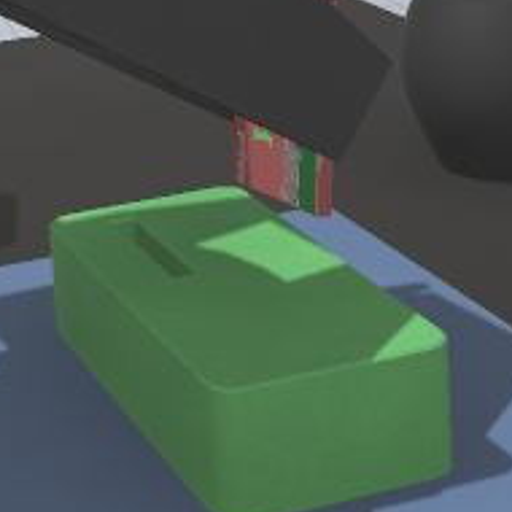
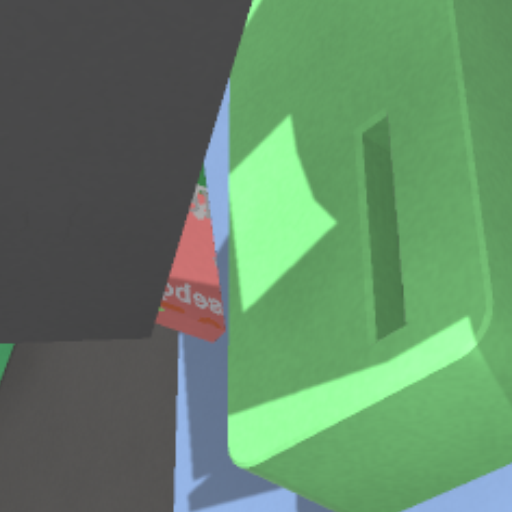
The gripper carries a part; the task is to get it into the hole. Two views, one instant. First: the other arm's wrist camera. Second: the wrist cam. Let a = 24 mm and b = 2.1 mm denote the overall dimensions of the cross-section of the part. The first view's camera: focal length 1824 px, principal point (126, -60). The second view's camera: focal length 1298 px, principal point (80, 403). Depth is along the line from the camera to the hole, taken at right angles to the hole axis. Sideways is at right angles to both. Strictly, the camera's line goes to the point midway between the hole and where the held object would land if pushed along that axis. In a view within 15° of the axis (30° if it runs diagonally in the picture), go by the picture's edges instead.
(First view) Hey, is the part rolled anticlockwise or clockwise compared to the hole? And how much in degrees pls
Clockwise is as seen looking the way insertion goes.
Anticlockwise, 5 degrees
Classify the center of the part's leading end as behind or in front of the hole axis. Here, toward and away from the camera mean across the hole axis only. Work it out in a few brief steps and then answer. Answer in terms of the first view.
The first view: leading end at (279, 197), hole at (153, 244)
The second view: leading end at (209, 244), hole at (378, 220)
Let g be the gap along the axis, d the offset away from the first view's camera, and s the offset to the right in the first view
s ≈ 18.0 mm
In the first view it looks 5.2 mm out along the axis: 0.94 g + 0.35 d - 0.01 s = 5.2
In the second view it looks 11.0 mm across the axis (down is positive): 0.84 d + 0.54 s = 11.0
Solving: g = 5.2 mm, d = 1.5 mm
So: Behind
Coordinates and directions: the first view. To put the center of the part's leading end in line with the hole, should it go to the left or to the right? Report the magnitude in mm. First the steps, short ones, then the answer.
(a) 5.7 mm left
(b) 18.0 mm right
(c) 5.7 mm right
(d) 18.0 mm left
Leading end at (279, 197), hole at (153, 244)
Gap along the axis ≈ 5.3 mm
Pushed straight in, it lands at (281, 233)
Its miss has a component of 128.7 px to the right
Scale that way ≈ 7.15 px/mm
Offset = 128.7 / 7.15 = 18.0 mm
So: d
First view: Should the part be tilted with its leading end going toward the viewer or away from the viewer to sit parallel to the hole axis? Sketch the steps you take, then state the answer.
If it were straight, the part would be seen about 71° from end-on
It's seen about 77° from end-on
Its rear end leans 77 - 71 = 6° away from the viewer, so its leading end points toward the viewer
So: Away
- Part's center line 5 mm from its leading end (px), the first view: (280, 162)
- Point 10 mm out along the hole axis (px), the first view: (148, 176)
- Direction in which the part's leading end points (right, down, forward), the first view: [-0.02, 1.00, 0.09]
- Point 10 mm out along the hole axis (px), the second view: (300, 170)
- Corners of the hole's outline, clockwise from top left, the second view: (358, 130), (383, 112), (401, 322), (372, 338)
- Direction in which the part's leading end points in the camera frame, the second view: [0.86, 0.27, 0.43]
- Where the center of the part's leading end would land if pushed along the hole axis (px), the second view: (247, 266)
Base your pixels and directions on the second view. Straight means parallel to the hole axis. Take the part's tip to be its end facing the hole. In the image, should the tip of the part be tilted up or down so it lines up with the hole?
down
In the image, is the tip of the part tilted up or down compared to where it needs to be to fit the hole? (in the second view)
up
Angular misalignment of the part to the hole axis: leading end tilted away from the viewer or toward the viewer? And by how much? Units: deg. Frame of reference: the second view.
Toward, 1 degree
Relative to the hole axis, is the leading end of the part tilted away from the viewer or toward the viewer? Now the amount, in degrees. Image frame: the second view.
Toward, 1 degree
